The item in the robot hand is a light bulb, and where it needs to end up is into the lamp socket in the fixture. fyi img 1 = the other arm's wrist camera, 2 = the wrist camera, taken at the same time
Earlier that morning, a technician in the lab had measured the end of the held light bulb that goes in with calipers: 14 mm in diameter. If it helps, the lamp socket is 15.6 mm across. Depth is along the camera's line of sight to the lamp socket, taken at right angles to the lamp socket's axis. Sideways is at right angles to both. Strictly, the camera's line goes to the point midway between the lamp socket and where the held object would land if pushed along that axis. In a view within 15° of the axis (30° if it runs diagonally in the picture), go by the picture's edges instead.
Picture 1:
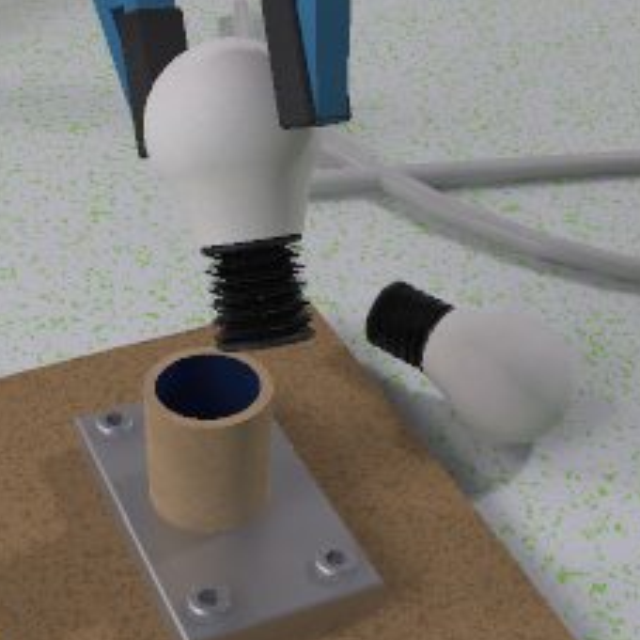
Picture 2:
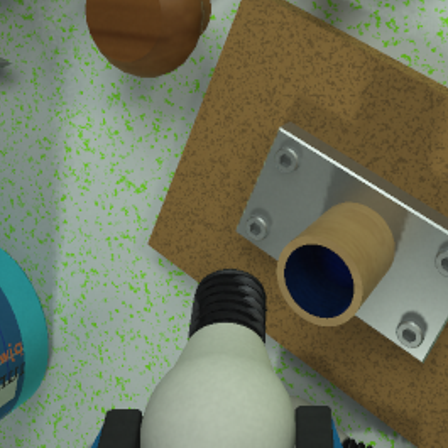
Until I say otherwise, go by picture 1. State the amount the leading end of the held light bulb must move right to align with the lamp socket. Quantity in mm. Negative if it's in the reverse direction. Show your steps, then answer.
Leading end at (265,343), lamp socket at (207,385)
Gap along the axis ≈ 14.3 mm
Pushed straight in, it lands at (264,425)
Its miss has a component of 56.4 px right
Scale that way ≈ 6.98 px/mm
Offset = 56.4 / 6.98 = 8.1 mm
=> -8.1

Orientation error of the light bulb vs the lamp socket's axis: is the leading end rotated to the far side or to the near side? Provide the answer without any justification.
Near side

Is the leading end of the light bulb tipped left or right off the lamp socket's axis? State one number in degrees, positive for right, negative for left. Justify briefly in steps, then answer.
Leading end at (265,343)
30 mm back along its center line: (232,119)
If it were straight, that would be at (269,141)
The difference has a component of 35.2 px left
At about 8.04 px/mm, that's 35.2 / 8.04 = 4.4 mm
Its back end leans asin(4.4 / 30) = 8° that way, so its leading end points right
=> 8

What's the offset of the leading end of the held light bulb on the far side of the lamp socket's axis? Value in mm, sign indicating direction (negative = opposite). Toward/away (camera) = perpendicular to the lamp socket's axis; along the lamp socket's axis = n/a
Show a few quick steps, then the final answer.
Picture 1: leading end at (265,343), lamp socket at (207,385)
Picture 2: leading end at (230,295), lamp socket at (318,281)
Let g be the gap along the axis, d the offset away from picture 1's camera, and s the offset to the right in picture 1
s ≈ 8.1 mm
In picture 1 it looks 5.5 mm out along the axis: 0.78 g + 0.62 d - 0.02 s = 5.5
In picture 2 it looks -10.0 mm across the axis (right is positive): 0.99 d - 0.14 s = -10.0
Solving: g = 14.4 mm, d = -9.0 mm
=> -9.0
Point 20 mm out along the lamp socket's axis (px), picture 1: (205,271)
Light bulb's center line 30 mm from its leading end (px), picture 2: (218,438)
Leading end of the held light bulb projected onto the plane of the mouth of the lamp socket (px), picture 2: (266,264)
